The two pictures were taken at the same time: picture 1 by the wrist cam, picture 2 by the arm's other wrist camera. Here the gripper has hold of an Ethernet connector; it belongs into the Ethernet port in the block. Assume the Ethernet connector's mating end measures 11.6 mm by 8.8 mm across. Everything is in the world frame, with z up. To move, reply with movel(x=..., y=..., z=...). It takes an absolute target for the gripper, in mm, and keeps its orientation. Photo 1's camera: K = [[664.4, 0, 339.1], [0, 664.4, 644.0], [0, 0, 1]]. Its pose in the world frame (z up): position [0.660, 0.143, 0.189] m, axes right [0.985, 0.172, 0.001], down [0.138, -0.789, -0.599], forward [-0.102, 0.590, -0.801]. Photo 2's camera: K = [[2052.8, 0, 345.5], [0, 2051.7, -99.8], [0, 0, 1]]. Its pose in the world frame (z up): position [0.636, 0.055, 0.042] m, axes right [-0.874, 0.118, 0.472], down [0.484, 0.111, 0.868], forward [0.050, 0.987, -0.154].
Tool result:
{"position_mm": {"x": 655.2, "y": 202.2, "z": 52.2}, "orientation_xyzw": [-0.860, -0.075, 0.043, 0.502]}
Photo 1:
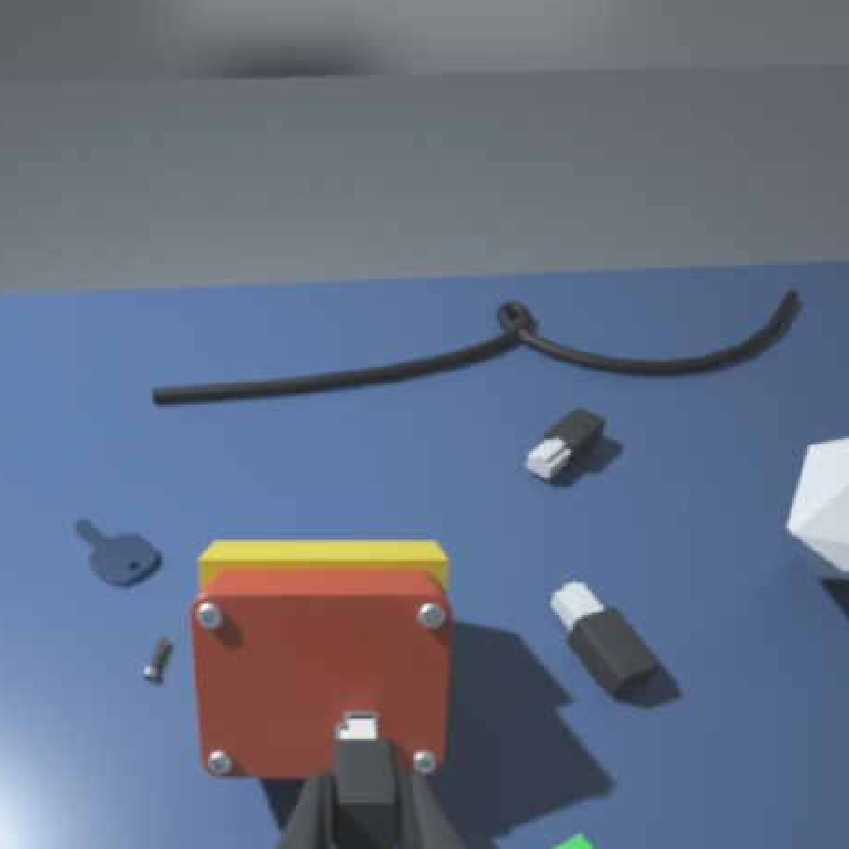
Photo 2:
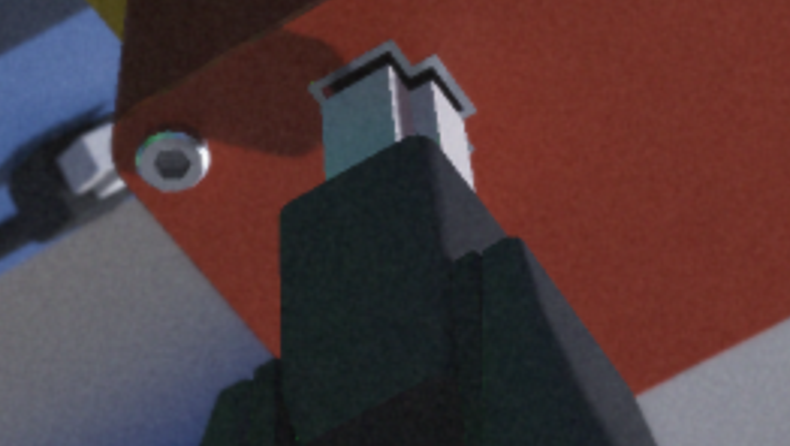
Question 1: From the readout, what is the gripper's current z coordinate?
52.2
